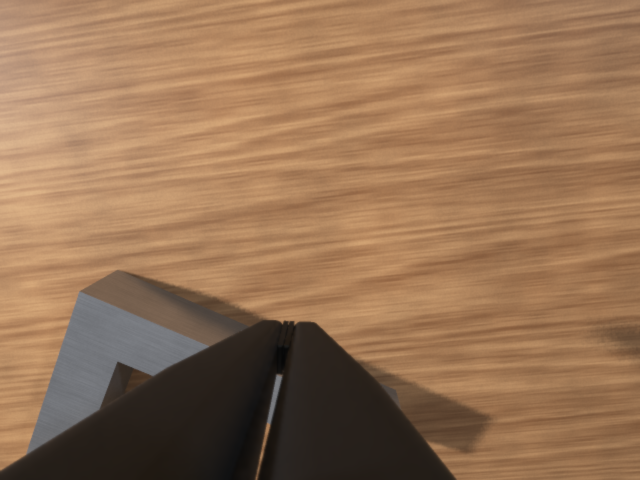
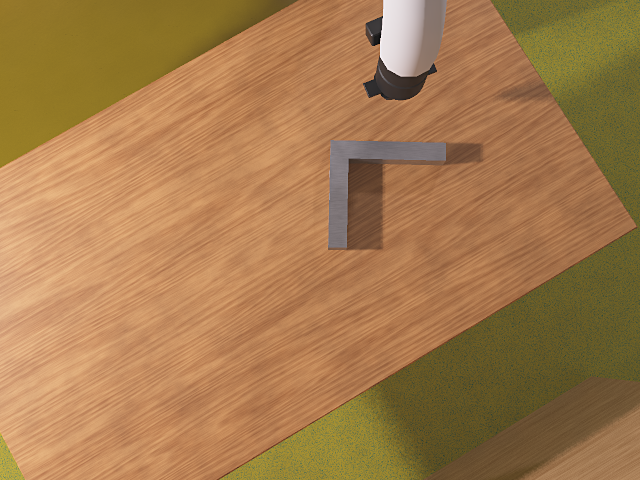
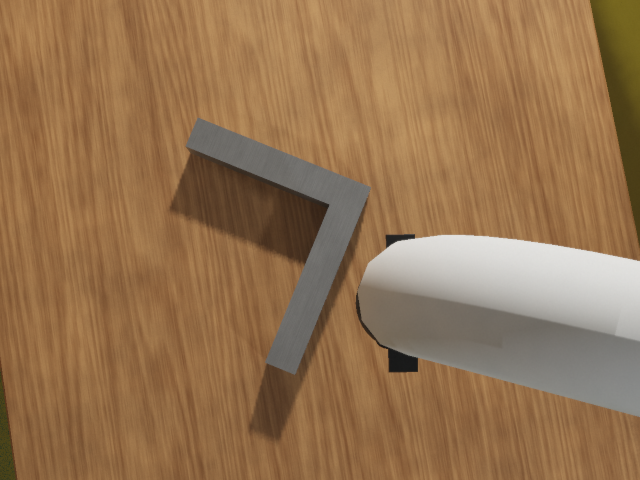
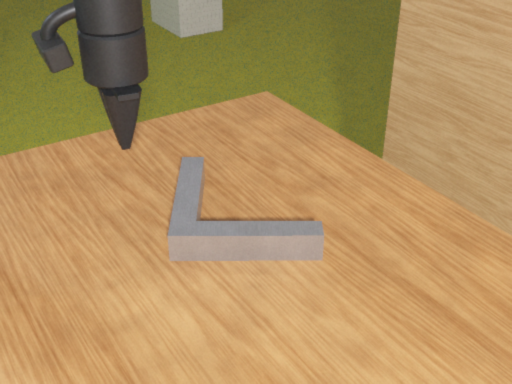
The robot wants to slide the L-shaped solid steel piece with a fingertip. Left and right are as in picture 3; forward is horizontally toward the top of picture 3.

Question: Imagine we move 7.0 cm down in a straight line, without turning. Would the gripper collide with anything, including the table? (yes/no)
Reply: no
